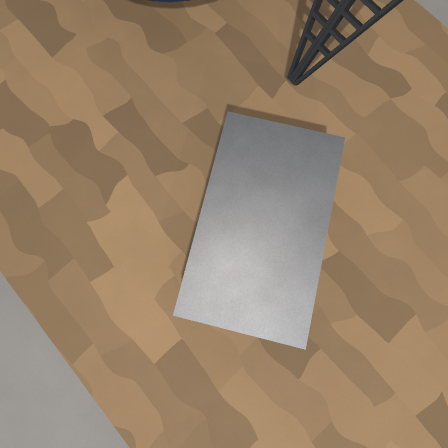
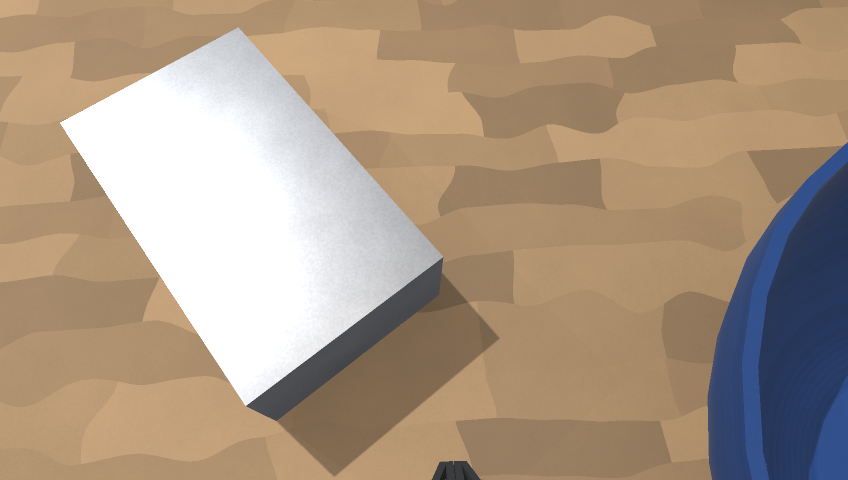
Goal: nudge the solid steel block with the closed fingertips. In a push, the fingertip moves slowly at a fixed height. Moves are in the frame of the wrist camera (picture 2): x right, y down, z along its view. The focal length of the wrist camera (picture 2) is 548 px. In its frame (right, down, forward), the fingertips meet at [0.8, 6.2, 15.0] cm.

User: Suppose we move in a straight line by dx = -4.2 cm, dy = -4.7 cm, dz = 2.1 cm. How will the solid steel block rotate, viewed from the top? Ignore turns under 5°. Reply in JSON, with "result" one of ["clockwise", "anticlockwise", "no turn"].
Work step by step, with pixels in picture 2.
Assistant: The push goes from [453, 468] to [316, 289].
In picture 2, it goes mostly up.
The center of mass is at [256, 211]. Projected to the push's height, it's at [262, 222].
The push's line passes through the center of mass.
Pushing up, through the center of mass, slides it with almost no turn.
Answer: {"result": "no turn"}
